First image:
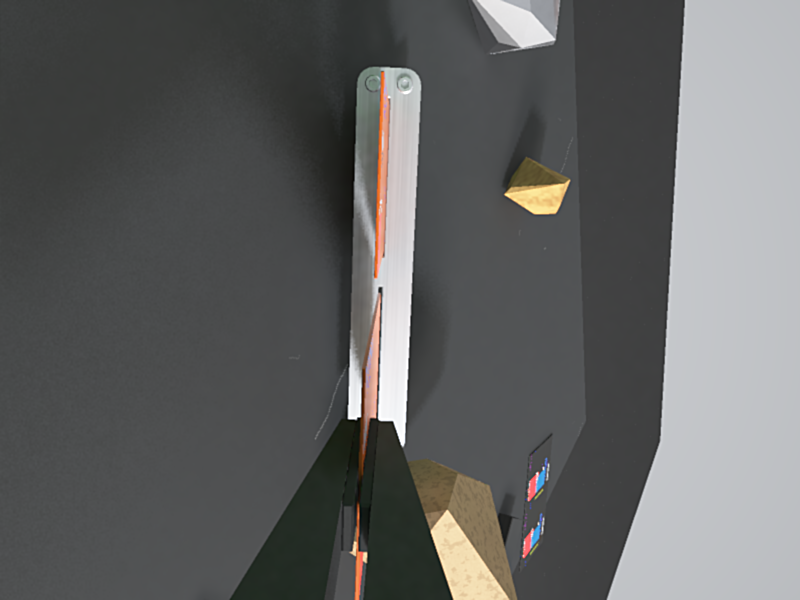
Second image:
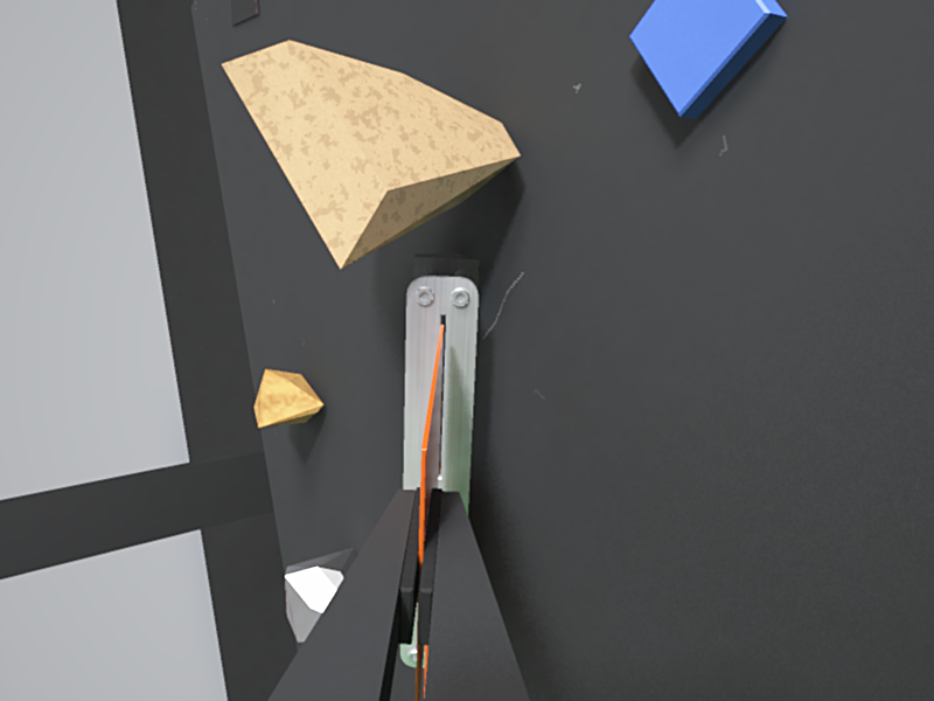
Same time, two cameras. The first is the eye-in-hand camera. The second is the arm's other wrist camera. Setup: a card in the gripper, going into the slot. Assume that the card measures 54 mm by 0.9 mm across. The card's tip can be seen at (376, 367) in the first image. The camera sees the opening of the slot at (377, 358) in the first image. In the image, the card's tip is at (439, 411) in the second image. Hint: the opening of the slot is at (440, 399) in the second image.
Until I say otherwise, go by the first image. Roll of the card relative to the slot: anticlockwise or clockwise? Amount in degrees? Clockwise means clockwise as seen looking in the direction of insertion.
0°
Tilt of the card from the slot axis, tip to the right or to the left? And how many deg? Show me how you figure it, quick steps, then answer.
Tip at (376, 367)
50 mm back along its center line: (369, 422)
If it were straight, that would be at (369, 423)
The difference has a component of 0.4 px to the left
At about 3.66 px/mm, that's 0.4 / 3.66 = 0.1 mm
Its back end leans asin(0.1 / 50) = 0° that way
So: 0°
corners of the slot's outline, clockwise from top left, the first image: (378, 288), (382, 288), (377, 426), (373, 425)
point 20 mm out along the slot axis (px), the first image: (375, 376)
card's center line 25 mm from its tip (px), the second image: (435, 445)
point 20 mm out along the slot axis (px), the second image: (437, 424)
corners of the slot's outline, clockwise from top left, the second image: (440, 317), (446, 318), (440, 475), (435, 475)
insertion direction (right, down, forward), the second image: [0.00, -0.28, 0.96]
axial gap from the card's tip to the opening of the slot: 10.0 mm
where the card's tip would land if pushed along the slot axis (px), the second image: (440, 399)
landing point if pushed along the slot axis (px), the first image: (377, 358)
